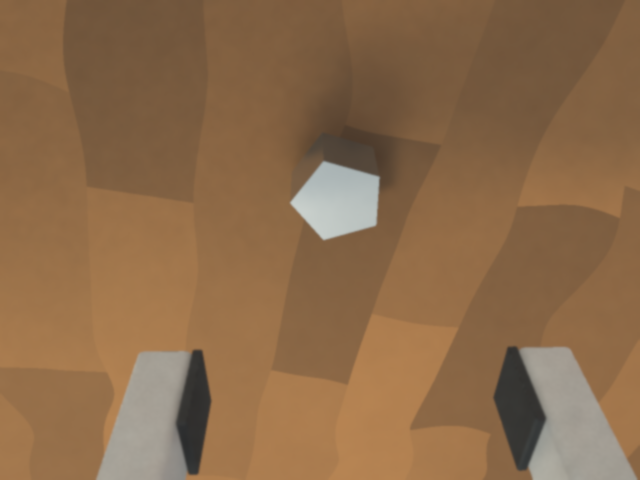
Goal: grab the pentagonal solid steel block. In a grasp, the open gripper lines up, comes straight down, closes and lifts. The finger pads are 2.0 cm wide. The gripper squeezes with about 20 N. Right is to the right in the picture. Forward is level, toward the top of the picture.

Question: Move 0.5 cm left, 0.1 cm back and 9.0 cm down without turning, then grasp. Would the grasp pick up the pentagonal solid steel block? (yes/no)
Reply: yes

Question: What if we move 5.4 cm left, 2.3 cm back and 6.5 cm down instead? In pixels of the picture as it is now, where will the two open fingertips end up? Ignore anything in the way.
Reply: [97, 281] and [298, 279]

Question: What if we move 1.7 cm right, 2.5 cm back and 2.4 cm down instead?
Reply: [281, 367] and [515, 365]
